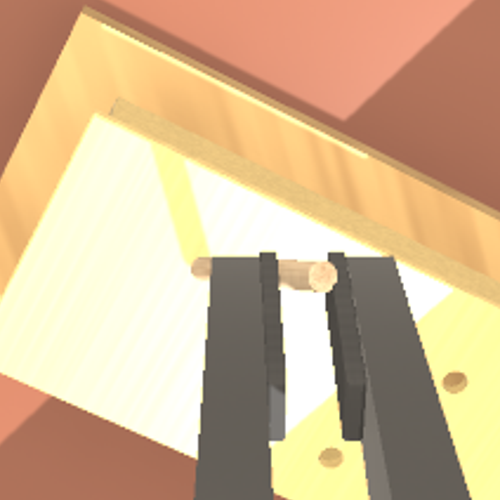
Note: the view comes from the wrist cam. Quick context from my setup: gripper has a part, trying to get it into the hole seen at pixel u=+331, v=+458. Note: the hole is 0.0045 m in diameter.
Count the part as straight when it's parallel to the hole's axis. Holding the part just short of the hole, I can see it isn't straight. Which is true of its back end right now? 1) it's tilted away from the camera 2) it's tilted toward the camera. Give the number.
2

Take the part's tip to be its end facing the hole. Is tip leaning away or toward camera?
away

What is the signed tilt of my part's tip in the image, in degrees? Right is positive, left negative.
-21°

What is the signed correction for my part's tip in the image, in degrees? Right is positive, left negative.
21°

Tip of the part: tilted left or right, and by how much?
Left by 21°

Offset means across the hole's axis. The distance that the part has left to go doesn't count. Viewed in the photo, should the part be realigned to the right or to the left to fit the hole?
Right

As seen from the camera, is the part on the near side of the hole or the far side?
near

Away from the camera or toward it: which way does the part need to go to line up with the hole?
away

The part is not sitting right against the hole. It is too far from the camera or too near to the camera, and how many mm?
Too near to the camera, by 39.9 mm.
